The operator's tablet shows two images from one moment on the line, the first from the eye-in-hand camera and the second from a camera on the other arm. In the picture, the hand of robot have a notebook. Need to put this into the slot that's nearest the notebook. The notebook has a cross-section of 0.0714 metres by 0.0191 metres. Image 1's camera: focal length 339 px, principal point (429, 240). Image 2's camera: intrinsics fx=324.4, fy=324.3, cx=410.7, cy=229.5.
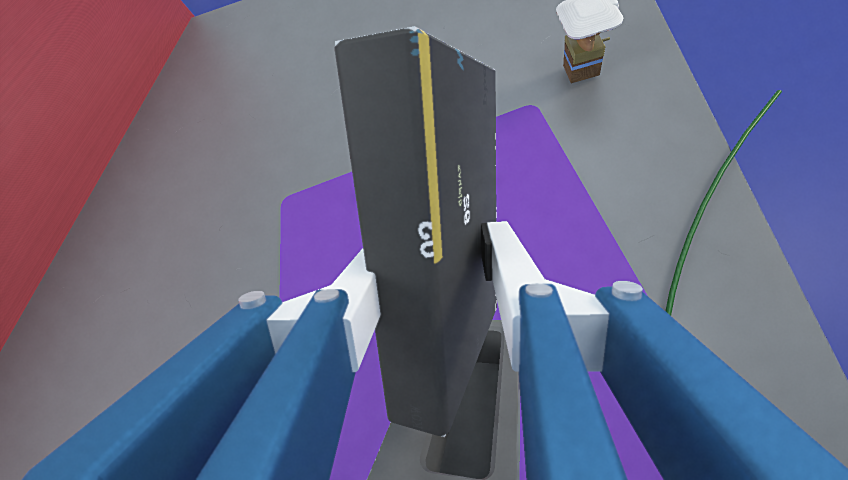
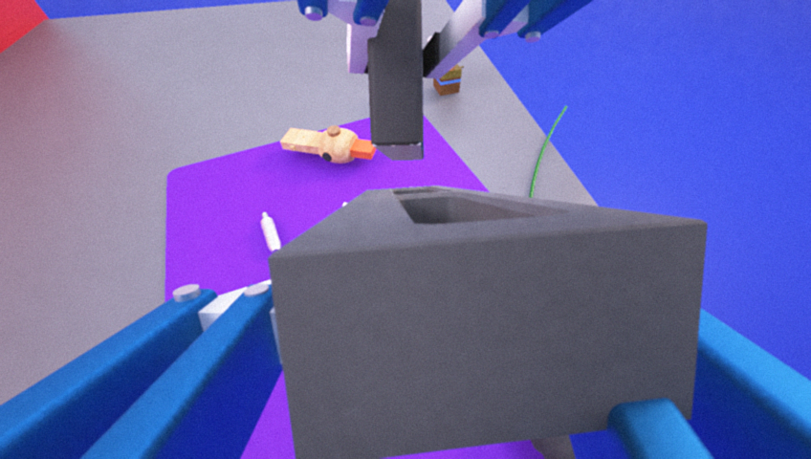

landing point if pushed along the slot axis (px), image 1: (457, 387)
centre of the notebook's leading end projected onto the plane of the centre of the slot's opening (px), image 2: (405, 190)
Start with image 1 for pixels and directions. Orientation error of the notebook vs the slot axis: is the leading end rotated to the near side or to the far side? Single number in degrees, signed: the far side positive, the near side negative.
-1
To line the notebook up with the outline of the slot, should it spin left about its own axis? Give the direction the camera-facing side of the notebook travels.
no
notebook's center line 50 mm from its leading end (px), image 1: (446, 222)
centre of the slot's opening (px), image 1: (471, 381)
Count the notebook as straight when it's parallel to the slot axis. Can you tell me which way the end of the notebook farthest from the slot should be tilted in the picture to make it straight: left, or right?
Left
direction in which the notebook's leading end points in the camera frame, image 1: [0.07, 0.94, 0.33]
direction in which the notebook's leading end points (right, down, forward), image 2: [0.02, 0.99, 0.14]
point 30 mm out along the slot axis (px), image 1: (464, 316)
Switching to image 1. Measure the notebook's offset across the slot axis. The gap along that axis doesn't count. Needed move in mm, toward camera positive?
-2.4 mm
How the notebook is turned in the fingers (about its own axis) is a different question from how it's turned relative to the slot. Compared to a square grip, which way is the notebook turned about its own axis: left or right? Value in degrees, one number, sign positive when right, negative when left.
-17
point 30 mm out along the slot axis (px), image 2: (410, 125)
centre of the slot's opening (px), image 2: (414, 189)
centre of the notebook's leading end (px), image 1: (453, 352)
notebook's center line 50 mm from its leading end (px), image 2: (400, 39)
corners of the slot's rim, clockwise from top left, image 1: (460, 326), (502, 328), (488, 477), (422, 466)
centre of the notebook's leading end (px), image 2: (403, 154)
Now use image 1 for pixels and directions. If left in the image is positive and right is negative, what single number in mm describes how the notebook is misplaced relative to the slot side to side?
+5.4 mm
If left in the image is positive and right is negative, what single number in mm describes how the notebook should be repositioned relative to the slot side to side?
-5.4 mm
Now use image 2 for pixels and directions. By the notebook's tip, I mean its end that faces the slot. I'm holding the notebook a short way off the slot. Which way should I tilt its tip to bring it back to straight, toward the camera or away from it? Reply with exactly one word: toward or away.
away
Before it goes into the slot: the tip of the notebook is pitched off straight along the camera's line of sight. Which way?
Toward the lens
